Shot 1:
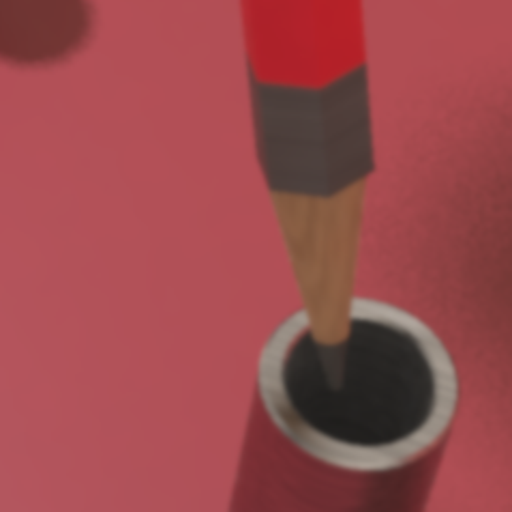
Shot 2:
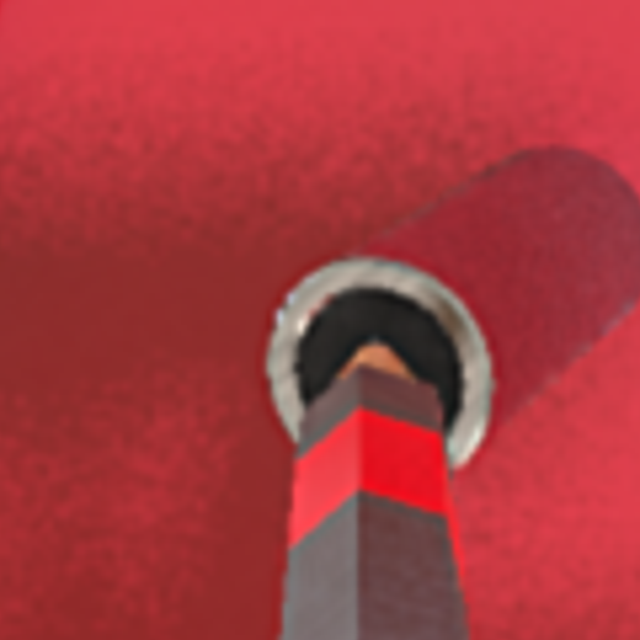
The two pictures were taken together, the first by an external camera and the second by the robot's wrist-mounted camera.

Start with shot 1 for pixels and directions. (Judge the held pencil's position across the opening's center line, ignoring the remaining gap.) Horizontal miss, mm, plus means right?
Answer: -1.8 mm
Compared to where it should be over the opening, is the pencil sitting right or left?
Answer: left
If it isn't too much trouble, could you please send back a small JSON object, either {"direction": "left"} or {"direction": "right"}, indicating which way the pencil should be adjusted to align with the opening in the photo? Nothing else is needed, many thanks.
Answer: {"direction": "right"}
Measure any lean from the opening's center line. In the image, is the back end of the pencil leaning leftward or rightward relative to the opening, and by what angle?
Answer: Leftward, 15°
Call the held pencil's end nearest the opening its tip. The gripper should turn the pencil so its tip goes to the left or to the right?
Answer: So the tip goes to the left.
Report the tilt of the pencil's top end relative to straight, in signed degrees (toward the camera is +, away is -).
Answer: -15°
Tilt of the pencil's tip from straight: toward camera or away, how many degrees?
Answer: Toward, 15°
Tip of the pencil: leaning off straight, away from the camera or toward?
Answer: Toward
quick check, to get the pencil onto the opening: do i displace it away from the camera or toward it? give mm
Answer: away from the camera, 1.6 mm
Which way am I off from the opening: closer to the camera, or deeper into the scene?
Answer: Closer to the camera.
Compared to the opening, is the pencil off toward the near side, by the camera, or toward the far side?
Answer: Toward the near side, 1.6 mm.
